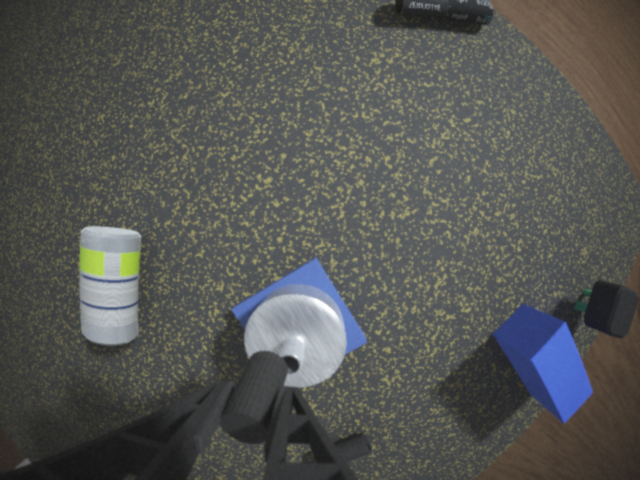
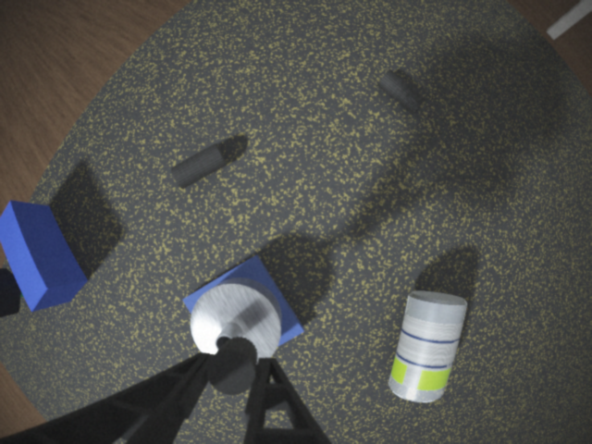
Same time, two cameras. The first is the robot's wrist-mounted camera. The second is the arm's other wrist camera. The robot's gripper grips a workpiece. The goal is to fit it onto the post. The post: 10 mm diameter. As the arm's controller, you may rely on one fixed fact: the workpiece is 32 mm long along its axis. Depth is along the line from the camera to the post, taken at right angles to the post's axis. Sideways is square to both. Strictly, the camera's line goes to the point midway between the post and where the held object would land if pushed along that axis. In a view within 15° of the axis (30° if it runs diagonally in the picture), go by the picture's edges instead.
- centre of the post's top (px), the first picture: (289, 365)
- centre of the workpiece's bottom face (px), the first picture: (268, 366)
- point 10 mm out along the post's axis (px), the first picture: (286, 377)
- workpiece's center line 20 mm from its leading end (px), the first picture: (253, 403)
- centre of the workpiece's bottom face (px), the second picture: (239, 354)
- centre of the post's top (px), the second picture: (225, 344)
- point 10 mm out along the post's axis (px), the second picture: (219, 353)
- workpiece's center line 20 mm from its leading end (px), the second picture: (234, 364)
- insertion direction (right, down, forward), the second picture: [-0.03, 0.06, 1.00]
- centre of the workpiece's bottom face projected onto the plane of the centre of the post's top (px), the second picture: (241, 349)
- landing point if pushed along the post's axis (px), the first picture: (270, 360)
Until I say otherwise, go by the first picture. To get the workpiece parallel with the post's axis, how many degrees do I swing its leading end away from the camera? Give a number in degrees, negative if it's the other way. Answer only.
13
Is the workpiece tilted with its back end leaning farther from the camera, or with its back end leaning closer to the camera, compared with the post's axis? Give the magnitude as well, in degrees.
13° farther
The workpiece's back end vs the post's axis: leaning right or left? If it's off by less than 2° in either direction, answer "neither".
neither
